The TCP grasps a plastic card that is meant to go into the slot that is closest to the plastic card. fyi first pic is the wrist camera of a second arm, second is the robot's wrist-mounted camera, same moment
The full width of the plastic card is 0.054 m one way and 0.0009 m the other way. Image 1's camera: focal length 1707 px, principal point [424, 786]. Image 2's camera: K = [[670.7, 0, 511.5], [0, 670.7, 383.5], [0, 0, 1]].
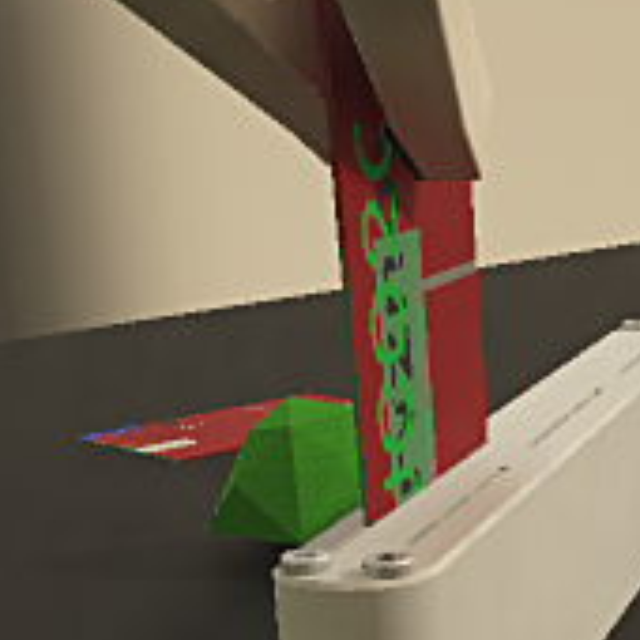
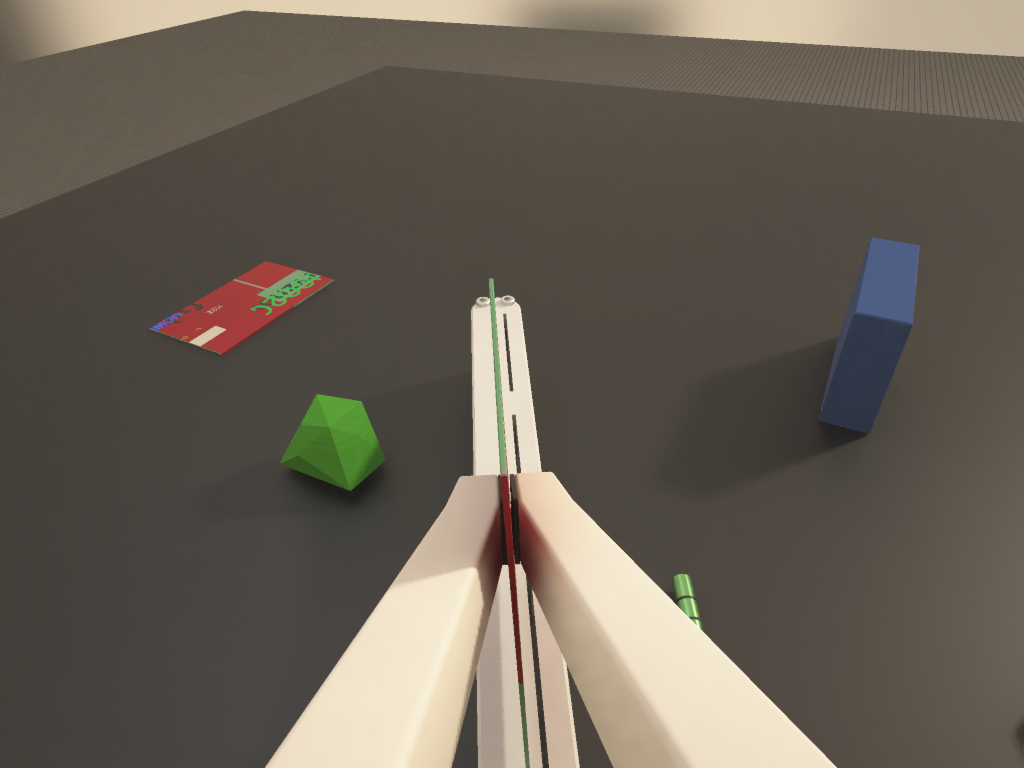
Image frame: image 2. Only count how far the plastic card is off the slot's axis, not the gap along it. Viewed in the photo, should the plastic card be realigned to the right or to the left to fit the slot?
Right
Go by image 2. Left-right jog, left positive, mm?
-4.1 mm
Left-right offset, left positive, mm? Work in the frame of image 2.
4.1 mm
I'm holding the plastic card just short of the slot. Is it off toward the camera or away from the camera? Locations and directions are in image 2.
It's off away from the camera.
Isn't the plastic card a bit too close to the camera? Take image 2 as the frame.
No
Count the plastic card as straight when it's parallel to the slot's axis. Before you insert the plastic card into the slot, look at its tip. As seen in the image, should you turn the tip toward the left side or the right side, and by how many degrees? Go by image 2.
The left side, 2 degrees
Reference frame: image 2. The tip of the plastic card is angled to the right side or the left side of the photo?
It is angled to the right side.
